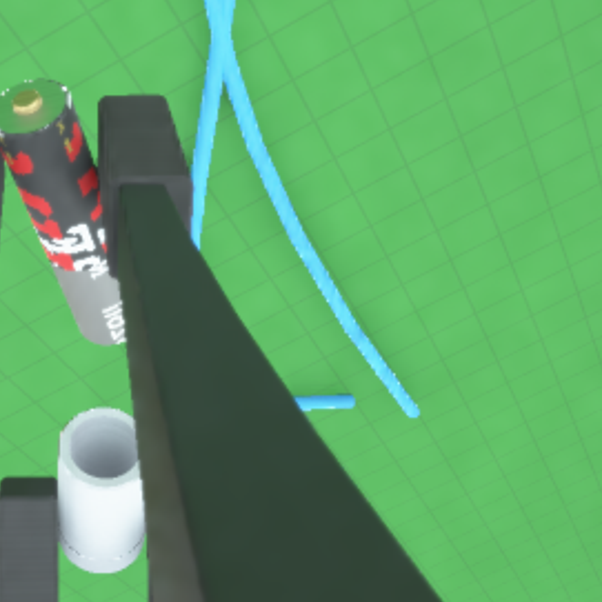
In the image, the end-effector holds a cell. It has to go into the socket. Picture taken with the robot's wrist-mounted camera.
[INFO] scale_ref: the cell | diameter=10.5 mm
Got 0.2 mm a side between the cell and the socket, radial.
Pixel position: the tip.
(111, 316)

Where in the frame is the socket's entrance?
(104, 446)

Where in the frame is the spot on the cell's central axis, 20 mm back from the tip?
(78, 231)

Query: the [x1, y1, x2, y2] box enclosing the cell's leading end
[79, 289, 144, 345]

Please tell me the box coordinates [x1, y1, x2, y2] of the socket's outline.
[69, 416, 140, 478]

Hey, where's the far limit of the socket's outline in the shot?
(106, 415)

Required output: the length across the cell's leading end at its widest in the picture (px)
67

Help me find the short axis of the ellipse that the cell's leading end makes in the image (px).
54

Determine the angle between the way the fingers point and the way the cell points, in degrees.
70

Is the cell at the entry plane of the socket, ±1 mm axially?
No

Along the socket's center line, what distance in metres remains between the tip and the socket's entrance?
0.0172 m

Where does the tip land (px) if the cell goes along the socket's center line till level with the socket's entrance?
(108, 388)

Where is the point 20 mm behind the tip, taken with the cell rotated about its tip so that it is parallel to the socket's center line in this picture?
(116, 219)

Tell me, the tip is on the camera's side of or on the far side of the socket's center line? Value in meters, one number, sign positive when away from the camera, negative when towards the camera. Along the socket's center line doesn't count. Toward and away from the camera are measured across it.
0.0106

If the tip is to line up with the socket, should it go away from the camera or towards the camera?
Towards

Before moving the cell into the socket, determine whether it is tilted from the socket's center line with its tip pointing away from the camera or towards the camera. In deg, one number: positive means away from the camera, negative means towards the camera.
6

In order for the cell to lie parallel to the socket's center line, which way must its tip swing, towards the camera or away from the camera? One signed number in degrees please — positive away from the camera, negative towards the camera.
-6

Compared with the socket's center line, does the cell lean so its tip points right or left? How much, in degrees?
15° right

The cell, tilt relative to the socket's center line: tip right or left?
Right
